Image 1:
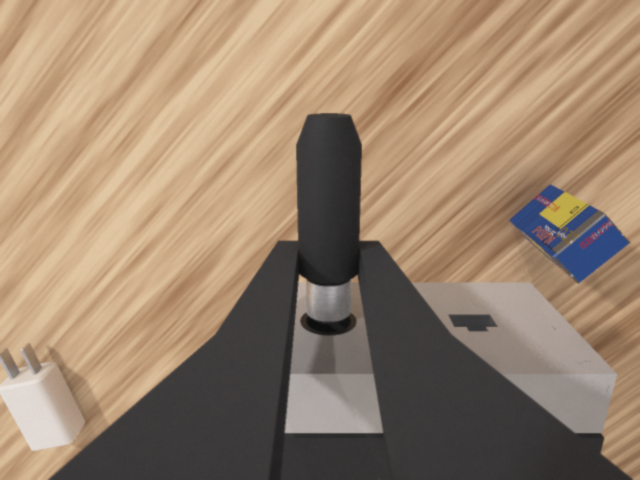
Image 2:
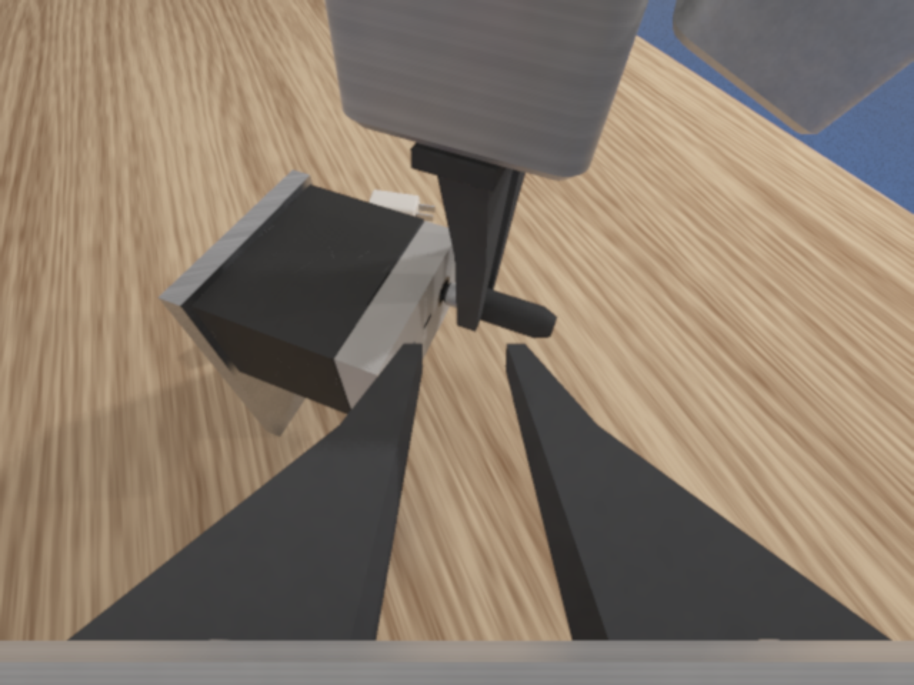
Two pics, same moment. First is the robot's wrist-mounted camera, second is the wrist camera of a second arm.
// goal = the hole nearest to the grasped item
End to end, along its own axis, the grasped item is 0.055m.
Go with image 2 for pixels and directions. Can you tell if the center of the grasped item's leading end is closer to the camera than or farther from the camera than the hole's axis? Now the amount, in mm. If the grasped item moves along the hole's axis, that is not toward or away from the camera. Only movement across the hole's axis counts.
0 mm
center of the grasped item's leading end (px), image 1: [328, 316]
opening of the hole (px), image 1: [328, 320]
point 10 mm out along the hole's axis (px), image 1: [328, 288]
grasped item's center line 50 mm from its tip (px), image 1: [329, 134]
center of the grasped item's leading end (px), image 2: [446, 292]
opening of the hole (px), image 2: [443, 291]
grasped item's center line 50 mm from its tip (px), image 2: [544, 324]
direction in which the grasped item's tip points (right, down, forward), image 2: [-0.93, -0.32, 0.16]
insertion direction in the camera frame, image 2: [-0.93, -0.33, 0.16]
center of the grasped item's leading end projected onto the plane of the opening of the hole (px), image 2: [443, 291]
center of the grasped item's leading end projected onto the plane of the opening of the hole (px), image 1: [328, 320]
